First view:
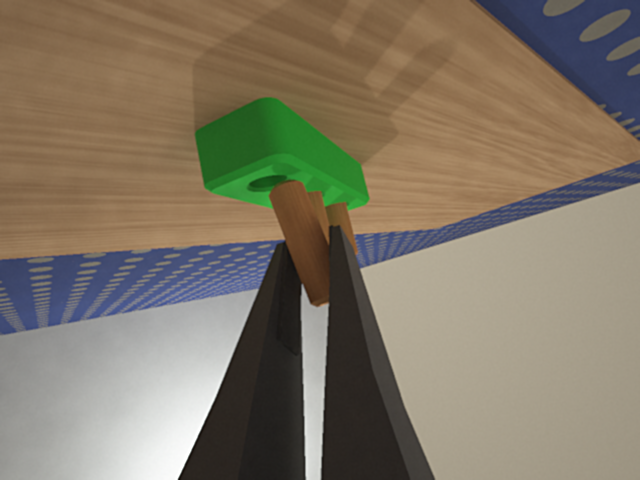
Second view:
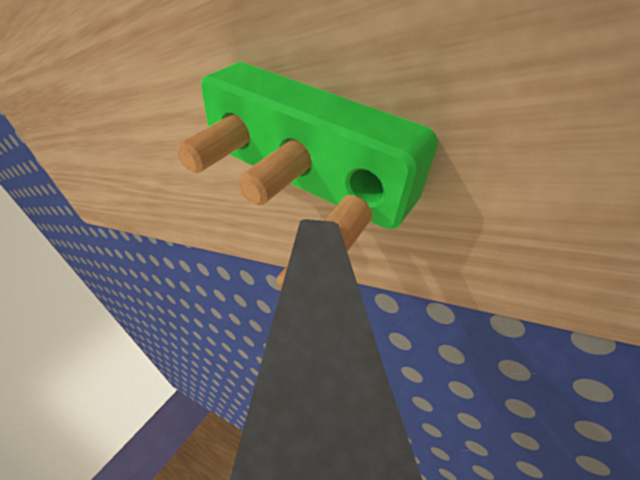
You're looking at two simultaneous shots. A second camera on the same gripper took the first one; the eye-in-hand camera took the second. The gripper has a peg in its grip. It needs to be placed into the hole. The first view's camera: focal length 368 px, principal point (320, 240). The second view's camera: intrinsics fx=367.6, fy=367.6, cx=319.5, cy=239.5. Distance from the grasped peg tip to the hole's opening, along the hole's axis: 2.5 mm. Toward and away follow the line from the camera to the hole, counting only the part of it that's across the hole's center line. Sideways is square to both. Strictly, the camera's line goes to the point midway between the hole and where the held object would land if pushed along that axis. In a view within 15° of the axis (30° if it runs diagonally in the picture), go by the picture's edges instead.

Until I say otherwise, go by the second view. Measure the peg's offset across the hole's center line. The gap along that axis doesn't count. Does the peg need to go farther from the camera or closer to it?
Closer to the camera, by 4.2 mm.
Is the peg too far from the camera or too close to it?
Too far from the camera, by 4.2 mm.
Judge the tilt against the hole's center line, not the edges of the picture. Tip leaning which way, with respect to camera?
Toward the camera.
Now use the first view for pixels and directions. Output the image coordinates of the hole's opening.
(268, 183)
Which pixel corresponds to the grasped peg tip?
(284, 186)
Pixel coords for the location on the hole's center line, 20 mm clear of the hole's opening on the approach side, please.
(283, 252)
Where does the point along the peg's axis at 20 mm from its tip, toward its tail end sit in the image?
(310, 252)
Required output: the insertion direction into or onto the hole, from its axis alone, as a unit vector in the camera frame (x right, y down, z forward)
[-0.22, -0.96, 0.16]
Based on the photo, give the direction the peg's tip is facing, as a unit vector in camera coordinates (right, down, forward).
[-0.37, -0.90, 0.22]
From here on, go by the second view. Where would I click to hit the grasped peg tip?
(359, 206)
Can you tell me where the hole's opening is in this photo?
(364, 188)
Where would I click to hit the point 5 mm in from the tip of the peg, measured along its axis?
(350, 217)
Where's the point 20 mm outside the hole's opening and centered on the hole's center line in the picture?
(326, 227)
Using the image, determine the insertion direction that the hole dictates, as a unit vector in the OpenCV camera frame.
[0.55, -0.58, 0.60]
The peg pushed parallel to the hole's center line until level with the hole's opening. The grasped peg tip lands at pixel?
(363, 201)
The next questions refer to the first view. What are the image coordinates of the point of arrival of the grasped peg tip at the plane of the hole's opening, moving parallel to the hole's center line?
(282, 177)
